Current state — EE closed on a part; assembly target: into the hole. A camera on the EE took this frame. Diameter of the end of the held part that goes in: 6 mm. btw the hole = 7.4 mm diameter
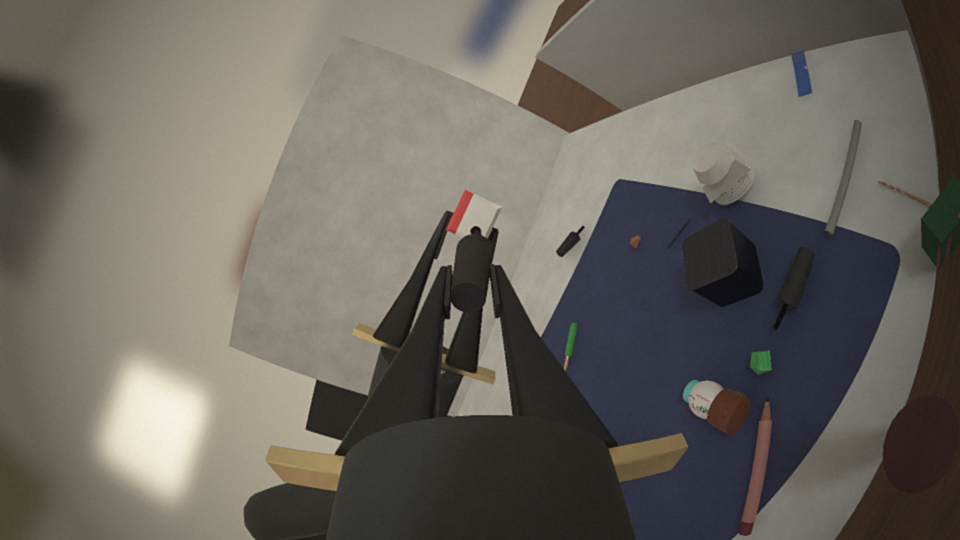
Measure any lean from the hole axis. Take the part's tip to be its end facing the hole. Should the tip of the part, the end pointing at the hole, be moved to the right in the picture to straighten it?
No
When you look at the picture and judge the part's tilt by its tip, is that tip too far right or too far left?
The tip is too far right.
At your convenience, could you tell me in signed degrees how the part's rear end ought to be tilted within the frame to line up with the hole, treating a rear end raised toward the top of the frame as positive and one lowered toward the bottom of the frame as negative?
+19°
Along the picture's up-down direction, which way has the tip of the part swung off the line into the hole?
Upward
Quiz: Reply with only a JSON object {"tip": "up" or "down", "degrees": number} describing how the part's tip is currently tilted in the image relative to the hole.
{"tip": "up", "degrees": 19}
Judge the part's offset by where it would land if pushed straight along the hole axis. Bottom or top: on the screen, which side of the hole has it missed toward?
bottom
